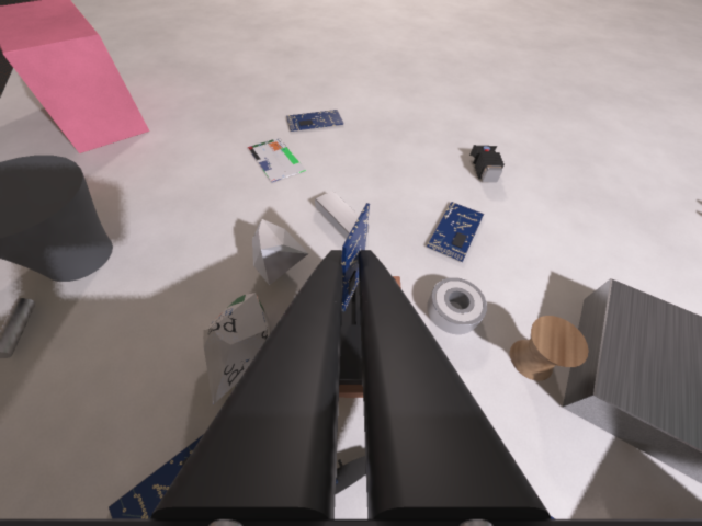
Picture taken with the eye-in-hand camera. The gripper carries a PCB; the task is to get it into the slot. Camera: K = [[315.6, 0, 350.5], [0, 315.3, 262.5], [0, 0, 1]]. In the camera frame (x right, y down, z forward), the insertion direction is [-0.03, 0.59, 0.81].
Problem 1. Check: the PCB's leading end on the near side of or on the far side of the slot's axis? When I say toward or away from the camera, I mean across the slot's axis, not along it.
far side
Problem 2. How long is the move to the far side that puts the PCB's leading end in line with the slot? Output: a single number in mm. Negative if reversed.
-1.5
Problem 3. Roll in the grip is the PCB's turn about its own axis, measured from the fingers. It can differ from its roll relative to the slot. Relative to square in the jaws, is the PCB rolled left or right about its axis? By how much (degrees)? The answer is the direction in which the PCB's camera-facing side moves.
22.3 degrees left
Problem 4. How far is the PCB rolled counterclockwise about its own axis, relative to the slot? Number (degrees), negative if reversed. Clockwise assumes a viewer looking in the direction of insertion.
-22.3
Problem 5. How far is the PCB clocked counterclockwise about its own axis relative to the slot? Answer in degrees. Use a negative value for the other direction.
-22.3
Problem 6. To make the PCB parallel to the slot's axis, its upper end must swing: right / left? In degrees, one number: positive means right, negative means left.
0.0
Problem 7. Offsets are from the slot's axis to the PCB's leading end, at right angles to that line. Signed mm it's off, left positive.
1.1 mm
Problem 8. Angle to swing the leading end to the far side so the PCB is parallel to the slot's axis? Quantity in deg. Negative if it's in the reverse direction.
0.0
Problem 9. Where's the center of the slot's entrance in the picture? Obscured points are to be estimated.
(353, 302)
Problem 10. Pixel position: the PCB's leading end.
(352, 291)
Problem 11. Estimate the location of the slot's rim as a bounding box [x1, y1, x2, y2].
[351, 281, 356, 324]
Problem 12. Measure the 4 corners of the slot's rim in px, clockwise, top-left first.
(351, 281), (355, 281), (356, 324), (351, 324)
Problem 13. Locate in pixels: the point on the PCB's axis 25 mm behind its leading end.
(354, 263)
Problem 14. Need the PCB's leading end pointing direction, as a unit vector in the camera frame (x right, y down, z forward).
[-0.03, 0.59, 0.81]
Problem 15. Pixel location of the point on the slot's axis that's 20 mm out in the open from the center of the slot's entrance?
(355, 282)
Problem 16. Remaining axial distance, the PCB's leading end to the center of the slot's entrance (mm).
9.1 mm
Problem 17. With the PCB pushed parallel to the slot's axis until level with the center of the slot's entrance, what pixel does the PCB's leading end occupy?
(352, 299)
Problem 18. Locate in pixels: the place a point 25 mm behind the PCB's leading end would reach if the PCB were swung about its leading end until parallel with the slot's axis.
(354, 263)
